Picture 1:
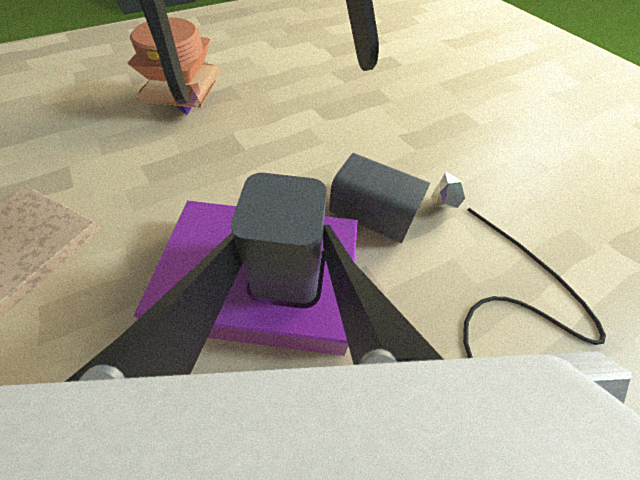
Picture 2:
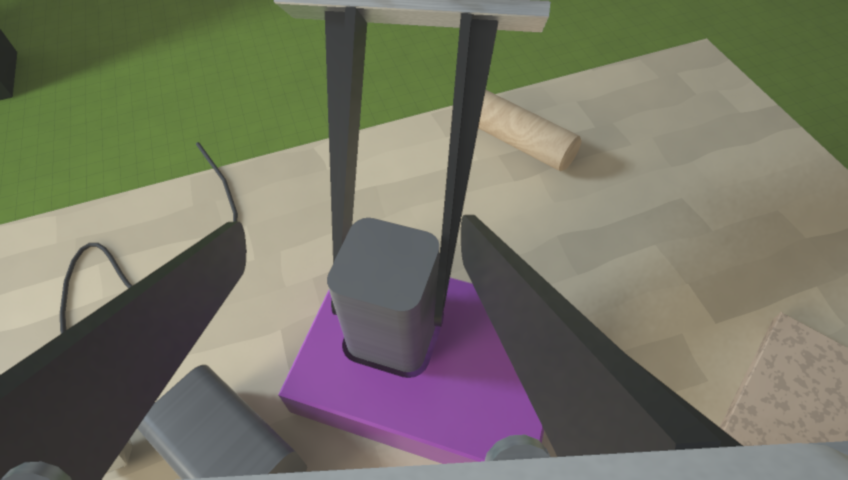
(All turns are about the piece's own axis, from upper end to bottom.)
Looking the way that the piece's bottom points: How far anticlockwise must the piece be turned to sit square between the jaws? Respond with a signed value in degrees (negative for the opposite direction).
10
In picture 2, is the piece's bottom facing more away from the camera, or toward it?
away
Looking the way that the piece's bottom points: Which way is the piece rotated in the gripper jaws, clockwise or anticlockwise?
clockwise
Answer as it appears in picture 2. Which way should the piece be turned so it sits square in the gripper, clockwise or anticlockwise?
anticlockwise
